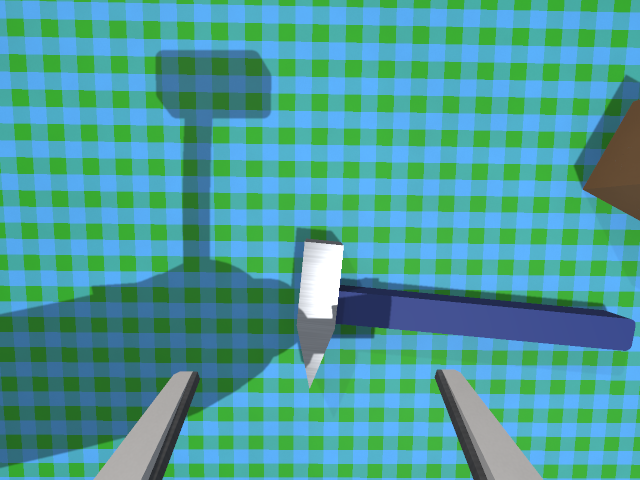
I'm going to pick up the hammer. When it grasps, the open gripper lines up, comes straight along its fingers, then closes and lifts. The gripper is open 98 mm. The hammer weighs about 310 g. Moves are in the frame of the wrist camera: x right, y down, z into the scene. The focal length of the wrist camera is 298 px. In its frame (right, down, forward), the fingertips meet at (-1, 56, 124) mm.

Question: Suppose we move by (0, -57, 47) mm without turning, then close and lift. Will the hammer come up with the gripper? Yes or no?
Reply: No
